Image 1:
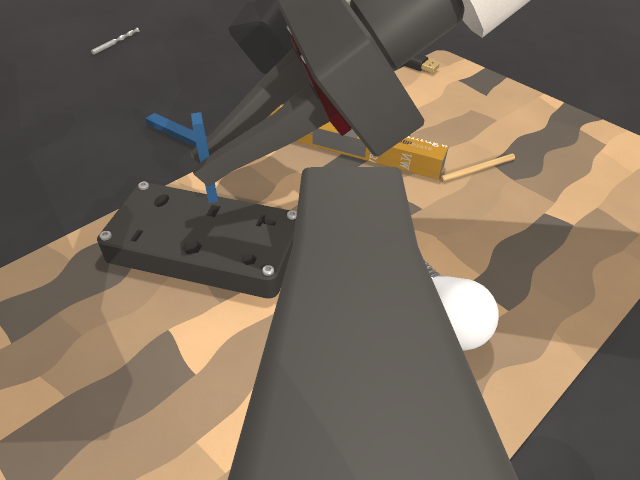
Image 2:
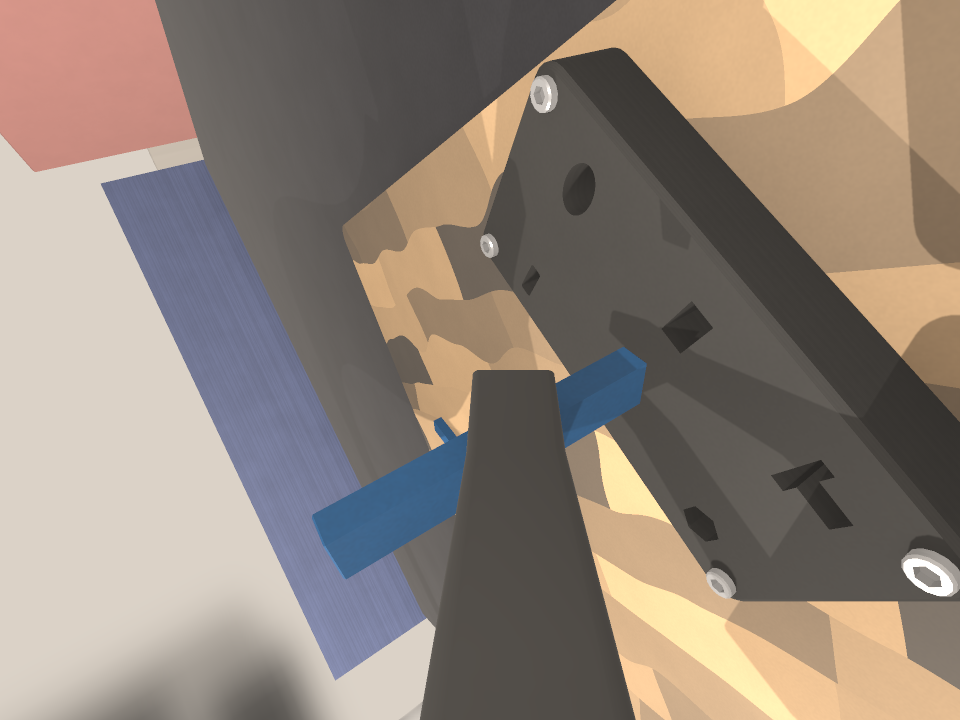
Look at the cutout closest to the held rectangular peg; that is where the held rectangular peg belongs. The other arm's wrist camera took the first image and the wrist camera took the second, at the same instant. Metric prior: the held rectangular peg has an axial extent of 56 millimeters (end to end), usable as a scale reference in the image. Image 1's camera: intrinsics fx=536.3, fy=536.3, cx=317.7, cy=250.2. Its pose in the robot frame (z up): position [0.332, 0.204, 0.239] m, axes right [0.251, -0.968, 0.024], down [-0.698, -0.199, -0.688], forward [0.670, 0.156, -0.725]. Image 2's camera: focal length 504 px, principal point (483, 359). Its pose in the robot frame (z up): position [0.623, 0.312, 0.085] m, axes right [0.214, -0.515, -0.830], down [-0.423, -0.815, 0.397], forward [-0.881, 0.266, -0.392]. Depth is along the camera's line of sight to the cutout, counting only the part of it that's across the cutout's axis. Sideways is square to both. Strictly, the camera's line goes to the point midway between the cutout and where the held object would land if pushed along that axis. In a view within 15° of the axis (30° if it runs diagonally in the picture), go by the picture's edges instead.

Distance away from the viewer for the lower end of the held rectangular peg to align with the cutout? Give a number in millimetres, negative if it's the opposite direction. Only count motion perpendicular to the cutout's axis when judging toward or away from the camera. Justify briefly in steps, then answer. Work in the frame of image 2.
Image 2: tip at (632, 374), cutout at (685, 328)
Image 1: tip at (212, 197), cutout at (213, 210)
Let g be the gap along the axis, d the offset away from image 2's camera, and s the offset downward in image 2
s ≈ 2.5 mm
In image 2 it looks 11.2 mm out along the axis: 0.72 g + 0.69 d - 0.01 s = 11.2
In image 1 it looks 8.0 mm out along the axis: 0.75 g - 0.54 d - 0.38 s = 8.0
Solving: g = 13.5 mm, d = 2.2 mm
Answer: -2.2

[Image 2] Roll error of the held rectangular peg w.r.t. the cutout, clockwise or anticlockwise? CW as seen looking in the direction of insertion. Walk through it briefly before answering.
Across its tip, its midline runs from (622, 366) to (644, 383)
Matched to the cutout, that would run from (623, 362) to (642, 387)
So it's rolled about 28° anticlockwise
Answer: anticlockwise

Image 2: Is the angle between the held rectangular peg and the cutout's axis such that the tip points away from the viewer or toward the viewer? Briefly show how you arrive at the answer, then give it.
Tip at (632, 374)
50 mm back along its center line: (365, 527)
If it were straight, that would be at (366, 527)
The difference has a component of 1.4 px away from the viewer
At about 0.48 px/mm, that's 1.4 / 0.48 = 2.9 mm
Its back end leans asin(2.9 / 50) = 3° that way, so its tip points toward the viewer
Answer: toward
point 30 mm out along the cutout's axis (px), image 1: (207, 171)
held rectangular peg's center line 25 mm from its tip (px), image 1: (206, 164)
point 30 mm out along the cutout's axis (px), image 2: (557, 399)
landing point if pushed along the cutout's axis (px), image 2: (685, 344)
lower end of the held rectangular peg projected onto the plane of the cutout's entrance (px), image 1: (215, 214)

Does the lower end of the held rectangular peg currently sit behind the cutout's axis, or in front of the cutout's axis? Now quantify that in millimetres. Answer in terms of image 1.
3.2 mm in front

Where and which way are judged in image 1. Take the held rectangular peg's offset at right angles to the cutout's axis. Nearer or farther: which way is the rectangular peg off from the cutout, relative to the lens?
Nearer

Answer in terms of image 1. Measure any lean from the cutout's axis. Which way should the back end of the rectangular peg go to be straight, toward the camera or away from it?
Away from the camera, by 3°.

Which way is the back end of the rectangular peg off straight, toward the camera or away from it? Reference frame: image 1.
Toward the camera, by 3°.
